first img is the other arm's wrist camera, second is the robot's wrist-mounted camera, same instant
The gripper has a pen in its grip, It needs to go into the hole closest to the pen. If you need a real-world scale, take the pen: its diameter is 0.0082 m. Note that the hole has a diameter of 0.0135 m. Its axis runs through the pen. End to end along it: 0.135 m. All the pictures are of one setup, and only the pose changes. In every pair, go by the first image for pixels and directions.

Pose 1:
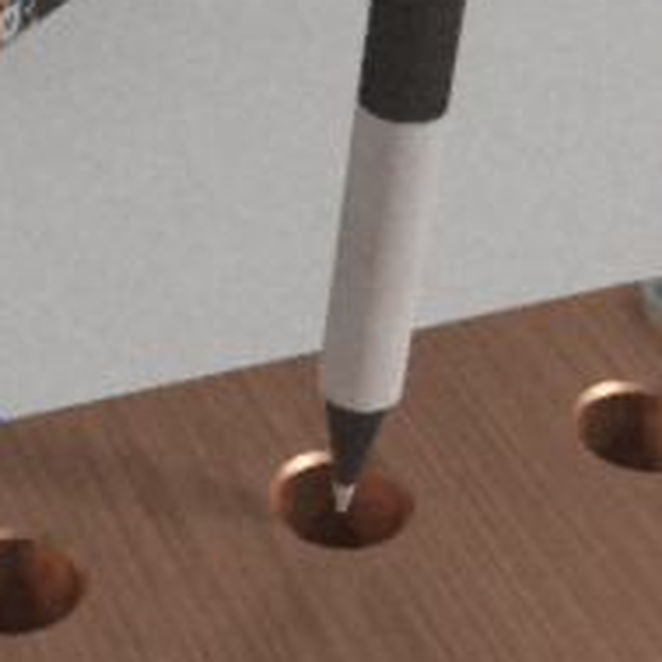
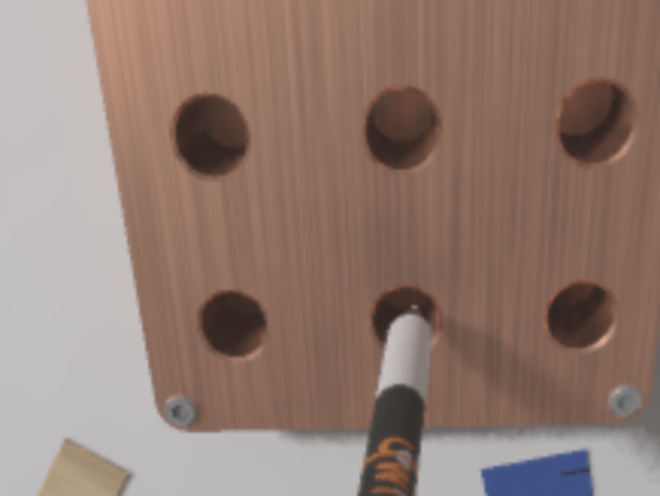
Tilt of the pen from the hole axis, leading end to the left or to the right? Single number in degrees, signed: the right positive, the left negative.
-2.3

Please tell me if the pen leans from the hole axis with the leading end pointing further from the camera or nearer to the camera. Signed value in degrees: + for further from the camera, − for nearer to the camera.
-1.4
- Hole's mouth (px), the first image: x=341, y=499
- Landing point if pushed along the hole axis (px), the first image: x=339, y=527
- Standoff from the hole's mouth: 3 mm

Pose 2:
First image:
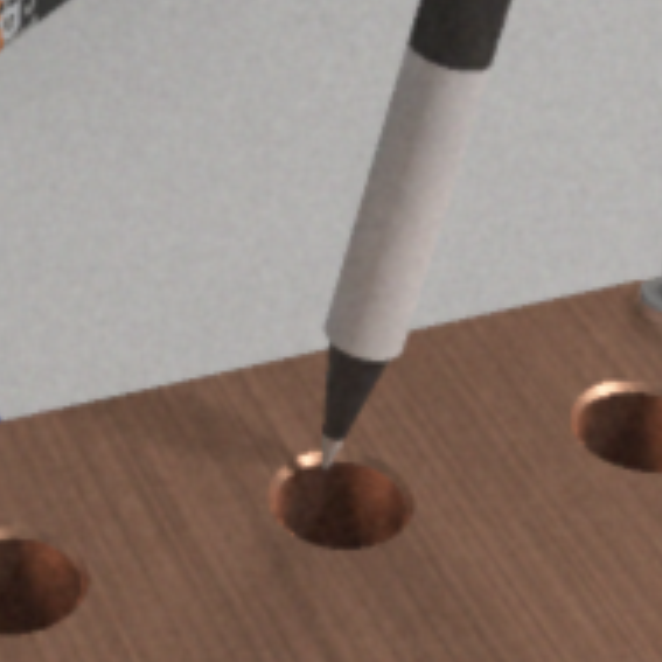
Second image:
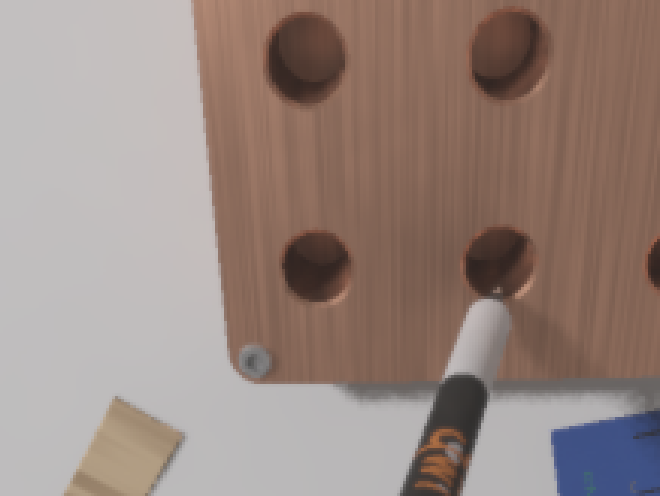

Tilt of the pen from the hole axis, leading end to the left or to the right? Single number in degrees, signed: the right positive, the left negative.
-9.7

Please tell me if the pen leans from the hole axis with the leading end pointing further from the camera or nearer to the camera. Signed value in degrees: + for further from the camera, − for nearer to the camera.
-7.5
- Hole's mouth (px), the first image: x=341, y=499
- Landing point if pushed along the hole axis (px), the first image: x=324, y=471
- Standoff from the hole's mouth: 1 mm

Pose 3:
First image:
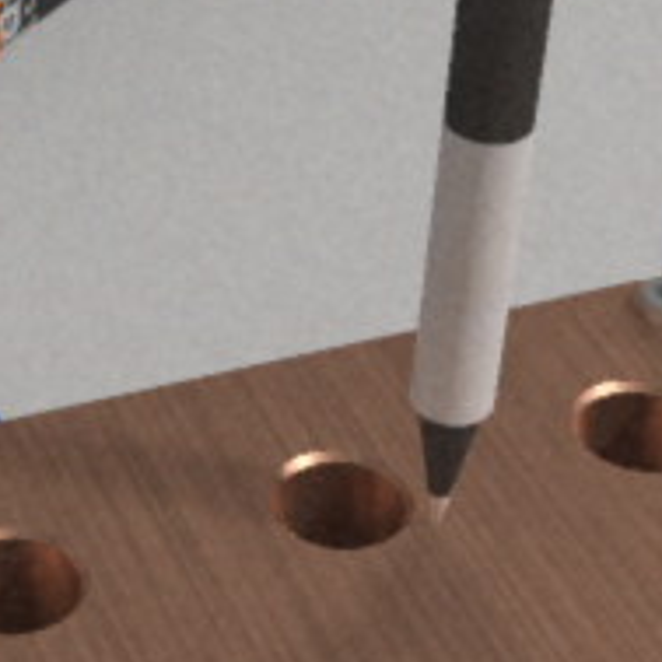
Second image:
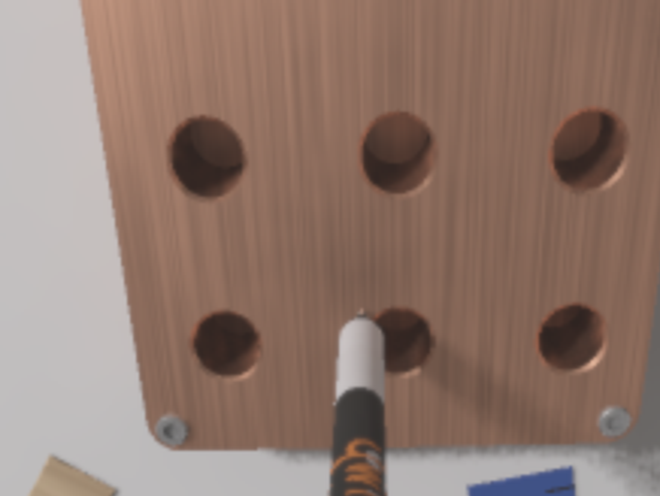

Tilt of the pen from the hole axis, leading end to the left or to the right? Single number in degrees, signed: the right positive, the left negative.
0.0

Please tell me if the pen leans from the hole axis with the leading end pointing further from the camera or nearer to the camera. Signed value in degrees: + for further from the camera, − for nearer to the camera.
0.0
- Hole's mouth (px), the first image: x=341, y=499
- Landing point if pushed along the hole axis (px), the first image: x=434, y=527
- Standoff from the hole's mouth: 1 mm

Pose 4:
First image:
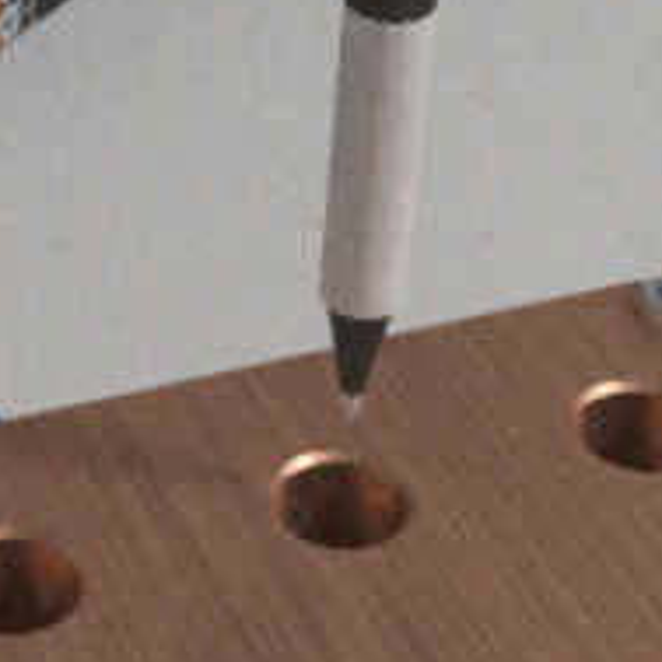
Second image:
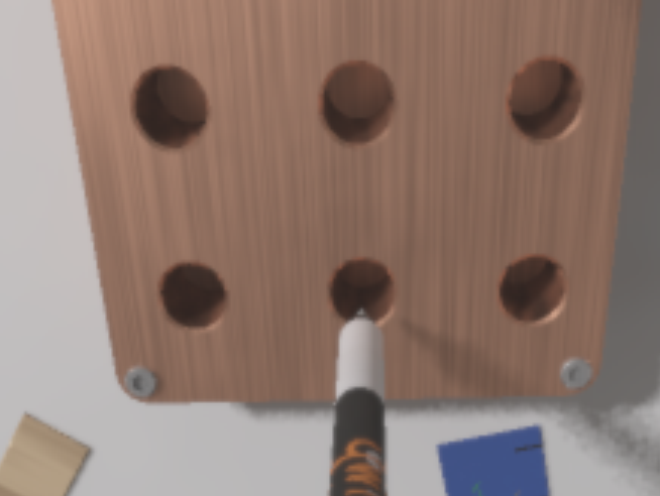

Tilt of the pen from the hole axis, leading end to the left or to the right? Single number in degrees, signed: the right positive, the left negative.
0.0

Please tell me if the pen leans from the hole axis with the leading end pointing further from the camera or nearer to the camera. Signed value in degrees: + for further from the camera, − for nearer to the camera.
0.0
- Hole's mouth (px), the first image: x=341, y=499
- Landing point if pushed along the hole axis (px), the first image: x=341, y=499
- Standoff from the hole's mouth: 11 mm

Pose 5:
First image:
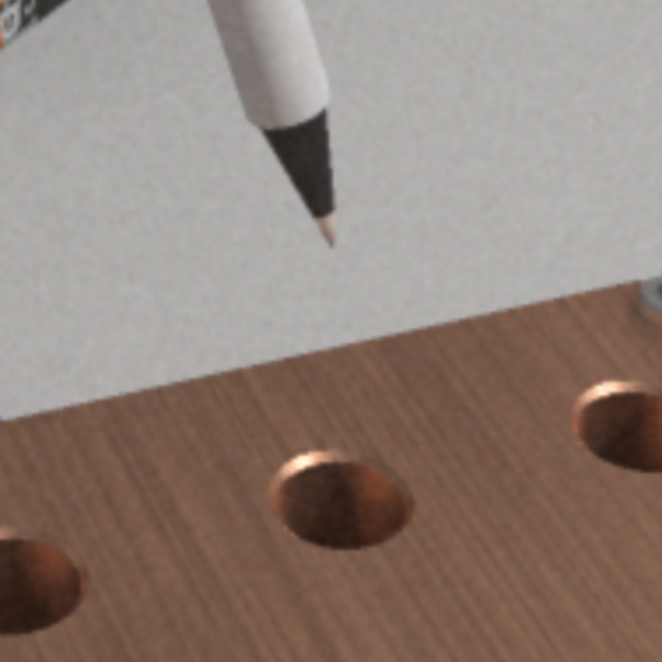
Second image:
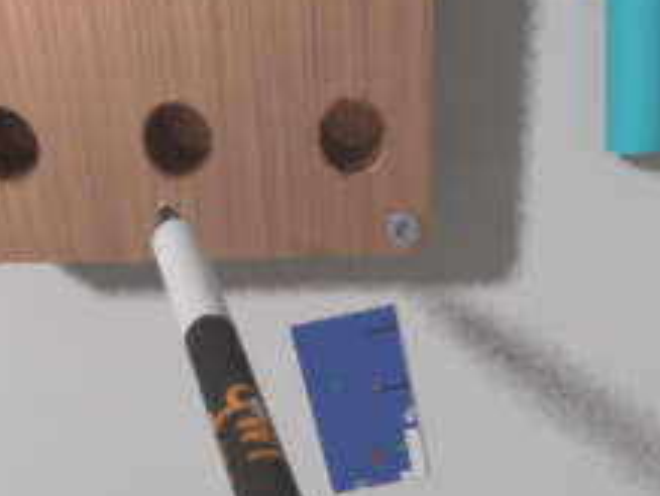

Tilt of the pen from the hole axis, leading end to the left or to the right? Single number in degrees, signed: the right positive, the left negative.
19.4

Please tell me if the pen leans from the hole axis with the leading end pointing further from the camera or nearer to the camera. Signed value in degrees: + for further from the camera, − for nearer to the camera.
-2.4
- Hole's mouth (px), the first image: x=341, y=499
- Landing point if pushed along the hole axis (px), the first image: x=313, y=474
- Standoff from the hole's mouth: 29 mm
